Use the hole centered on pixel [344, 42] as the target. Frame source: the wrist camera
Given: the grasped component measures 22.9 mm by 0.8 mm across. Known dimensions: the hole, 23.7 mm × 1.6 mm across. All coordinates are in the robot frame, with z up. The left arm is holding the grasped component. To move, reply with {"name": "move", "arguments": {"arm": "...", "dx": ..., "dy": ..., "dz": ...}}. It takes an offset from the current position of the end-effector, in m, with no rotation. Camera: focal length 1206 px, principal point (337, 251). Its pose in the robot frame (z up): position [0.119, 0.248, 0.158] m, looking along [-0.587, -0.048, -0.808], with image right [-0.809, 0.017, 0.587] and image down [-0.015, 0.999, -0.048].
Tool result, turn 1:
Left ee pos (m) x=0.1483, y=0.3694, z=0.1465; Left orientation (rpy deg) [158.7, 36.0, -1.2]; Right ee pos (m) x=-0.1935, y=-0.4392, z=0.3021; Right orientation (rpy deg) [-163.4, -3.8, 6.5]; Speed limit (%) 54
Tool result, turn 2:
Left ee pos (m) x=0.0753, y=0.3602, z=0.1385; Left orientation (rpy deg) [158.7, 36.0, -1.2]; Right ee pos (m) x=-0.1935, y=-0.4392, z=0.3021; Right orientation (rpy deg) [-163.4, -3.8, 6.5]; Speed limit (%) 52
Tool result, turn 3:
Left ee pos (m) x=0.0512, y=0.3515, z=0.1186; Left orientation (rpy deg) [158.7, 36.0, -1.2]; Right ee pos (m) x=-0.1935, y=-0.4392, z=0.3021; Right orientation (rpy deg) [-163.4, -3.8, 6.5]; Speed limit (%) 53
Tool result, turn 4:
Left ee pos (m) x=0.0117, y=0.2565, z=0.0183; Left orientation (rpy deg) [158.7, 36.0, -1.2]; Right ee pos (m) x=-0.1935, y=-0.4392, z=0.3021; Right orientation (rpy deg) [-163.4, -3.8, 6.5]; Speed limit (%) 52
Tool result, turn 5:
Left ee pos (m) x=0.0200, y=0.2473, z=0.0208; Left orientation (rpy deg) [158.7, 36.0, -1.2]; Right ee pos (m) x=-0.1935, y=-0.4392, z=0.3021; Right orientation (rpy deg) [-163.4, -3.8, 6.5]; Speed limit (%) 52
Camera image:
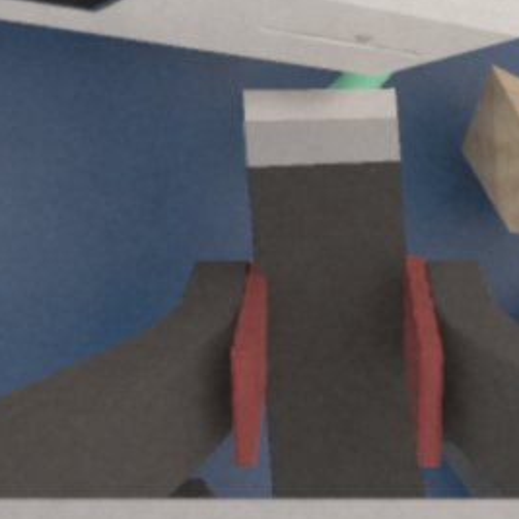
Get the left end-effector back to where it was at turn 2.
{"name": "move", "arguments": {"arm": "left", "dx": 0.0553, "dy": 0.1129, "dz": 0.1177}}
